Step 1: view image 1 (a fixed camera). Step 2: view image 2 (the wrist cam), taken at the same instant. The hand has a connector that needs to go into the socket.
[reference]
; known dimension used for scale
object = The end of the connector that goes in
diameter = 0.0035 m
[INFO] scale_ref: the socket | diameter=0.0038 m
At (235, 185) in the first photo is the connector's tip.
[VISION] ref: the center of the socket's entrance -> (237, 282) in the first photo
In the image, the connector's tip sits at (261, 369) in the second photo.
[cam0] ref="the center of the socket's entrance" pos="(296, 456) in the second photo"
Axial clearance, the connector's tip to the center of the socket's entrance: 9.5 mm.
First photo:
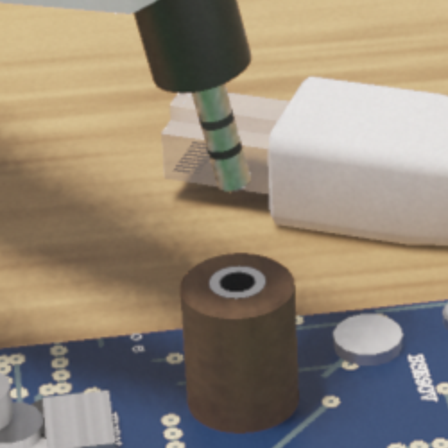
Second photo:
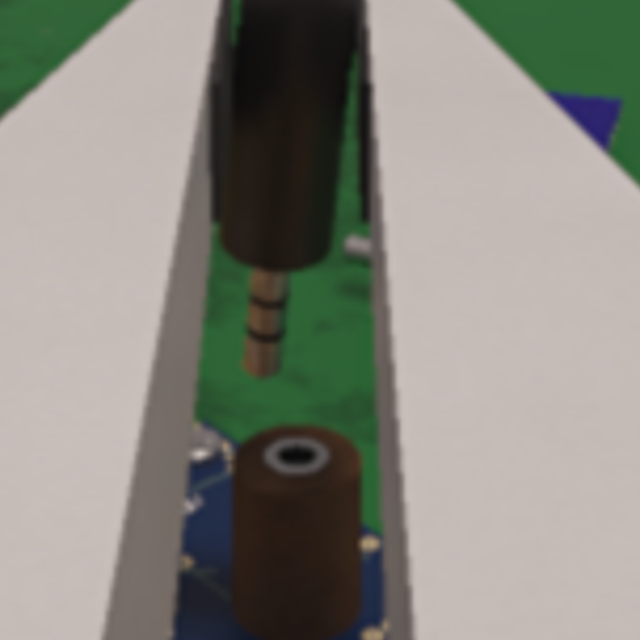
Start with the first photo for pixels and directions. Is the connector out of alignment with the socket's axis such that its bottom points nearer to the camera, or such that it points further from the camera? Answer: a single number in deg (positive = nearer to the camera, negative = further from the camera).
1
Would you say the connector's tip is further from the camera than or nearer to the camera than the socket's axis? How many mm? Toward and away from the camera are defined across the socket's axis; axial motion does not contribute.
3.6 mm further
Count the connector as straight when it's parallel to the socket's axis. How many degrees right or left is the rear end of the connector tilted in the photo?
11° left.
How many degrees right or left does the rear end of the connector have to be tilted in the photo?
11° right.
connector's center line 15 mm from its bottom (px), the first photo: (199, 58)
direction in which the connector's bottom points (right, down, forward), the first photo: [0.20, 0.83, 0.52]
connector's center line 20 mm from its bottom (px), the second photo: (281, 179)
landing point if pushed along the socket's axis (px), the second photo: (262, 467)
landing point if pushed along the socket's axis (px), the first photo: (239, 263)
